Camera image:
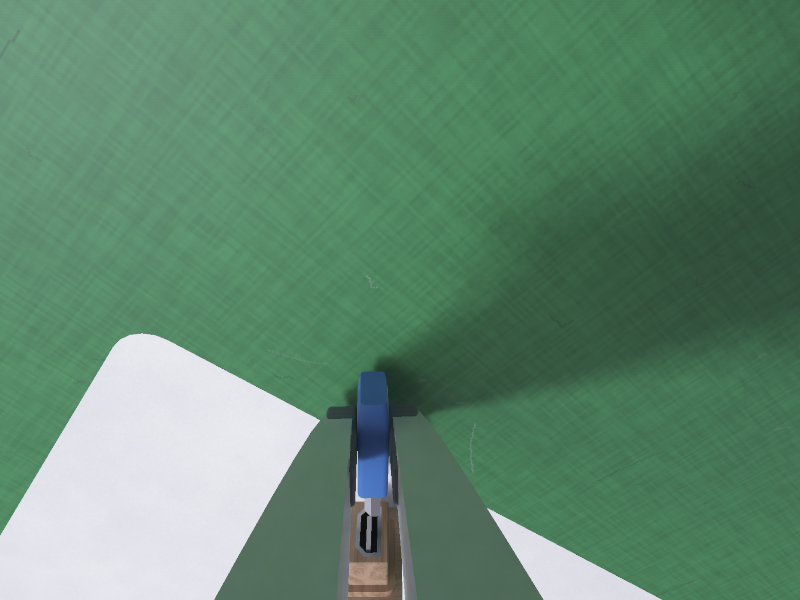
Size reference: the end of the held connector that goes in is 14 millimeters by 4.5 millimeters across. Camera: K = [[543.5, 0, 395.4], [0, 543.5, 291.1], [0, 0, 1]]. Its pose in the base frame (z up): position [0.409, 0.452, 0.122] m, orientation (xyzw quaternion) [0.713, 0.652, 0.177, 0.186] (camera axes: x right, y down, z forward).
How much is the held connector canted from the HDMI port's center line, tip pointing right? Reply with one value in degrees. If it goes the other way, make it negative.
-1.0
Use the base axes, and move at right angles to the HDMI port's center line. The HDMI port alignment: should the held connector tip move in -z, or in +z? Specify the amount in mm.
+z, 5 mm
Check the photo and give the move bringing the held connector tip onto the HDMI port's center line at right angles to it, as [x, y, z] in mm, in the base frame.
[-0.1, -0.9, 5.3]
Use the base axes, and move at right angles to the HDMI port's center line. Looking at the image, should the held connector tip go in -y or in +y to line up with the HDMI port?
-y
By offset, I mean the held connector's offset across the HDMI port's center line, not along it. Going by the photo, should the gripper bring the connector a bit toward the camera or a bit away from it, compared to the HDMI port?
A bit toward the camera, 5 mm.
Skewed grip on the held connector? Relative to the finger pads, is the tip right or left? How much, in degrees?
left, 1.3°
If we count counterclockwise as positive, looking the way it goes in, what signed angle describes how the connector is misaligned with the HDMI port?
2.4°
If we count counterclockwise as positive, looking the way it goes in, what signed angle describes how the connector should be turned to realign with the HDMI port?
-2.4°
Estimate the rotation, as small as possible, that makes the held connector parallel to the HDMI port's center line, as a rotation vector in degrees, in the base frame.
[0, 0, 1]
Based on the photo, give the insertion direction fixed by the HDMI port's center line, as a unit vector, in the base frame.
[1.00, -0.10, 0.00]
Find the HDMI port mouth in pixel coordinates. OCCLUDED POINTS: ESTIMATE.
(368, 530)
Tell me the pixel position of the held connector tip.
(372, 496)
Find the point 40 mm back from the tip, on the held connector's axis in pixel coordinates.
(373, 392)
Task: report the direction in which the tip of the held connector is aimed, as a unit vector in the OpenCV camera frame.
[-0.03, 0.86, 0.50]
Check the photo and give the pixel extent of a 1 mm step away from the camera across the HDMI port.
3.0
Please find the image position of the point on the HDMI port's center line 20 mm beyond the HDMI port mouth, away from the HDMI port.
(367, 483)
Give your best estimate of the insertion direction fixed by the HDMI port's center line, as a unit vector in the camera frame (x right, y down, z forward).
[-0.01, 0.87, 0.50]
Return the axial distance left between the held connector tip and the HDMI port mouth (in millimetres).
8 mm
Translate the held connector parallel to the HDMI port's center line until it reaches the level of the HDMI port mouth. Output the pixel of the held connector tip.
(372, 514)
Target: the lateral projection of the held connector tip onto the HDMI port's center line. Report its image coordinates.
(368, 511)
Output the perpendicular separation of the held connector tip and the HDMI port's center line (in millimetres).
5 mm
